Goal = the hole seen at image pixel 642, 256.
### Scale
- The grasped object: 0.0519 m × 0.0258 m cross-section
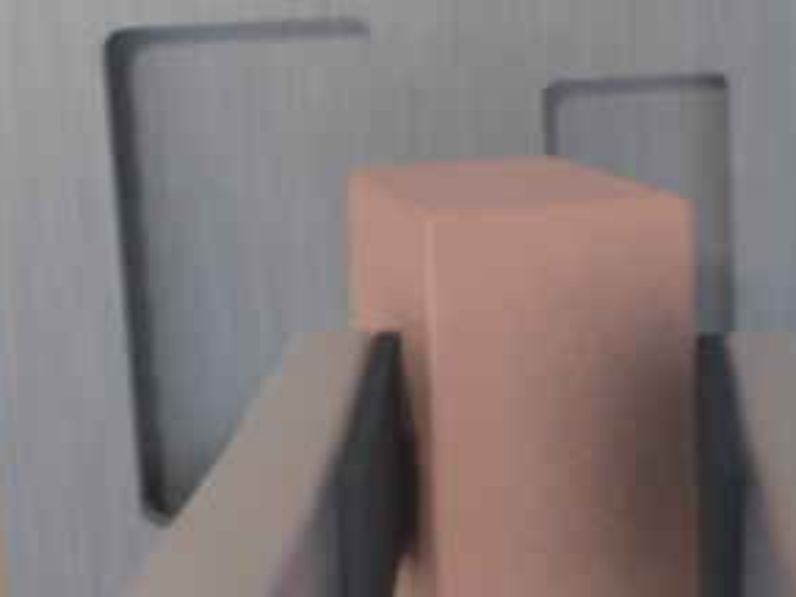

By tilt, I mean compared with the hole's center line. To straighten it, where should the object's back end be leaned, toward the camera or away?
It should be leaned away from the camera.
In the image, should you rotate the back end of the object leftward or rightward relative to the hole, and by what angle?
Leftward, 15.0°
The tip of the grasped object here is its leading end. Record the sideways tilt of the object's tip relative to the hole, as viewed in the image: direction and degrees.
Left, 15.0°
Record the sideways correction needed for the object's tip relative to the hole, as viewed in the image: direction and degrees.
Right, 15.0°
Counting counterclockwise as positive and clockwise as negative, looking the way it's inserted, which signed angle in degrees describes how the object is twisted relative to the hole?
-2.4°
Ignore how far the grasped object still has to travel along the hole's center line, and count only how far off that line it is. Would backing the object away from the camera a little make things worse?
No
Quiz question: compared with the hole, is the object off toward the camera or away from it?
Toward it
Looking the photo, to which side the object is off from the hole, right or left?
Left
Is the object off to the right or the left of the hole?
It's off to the left.
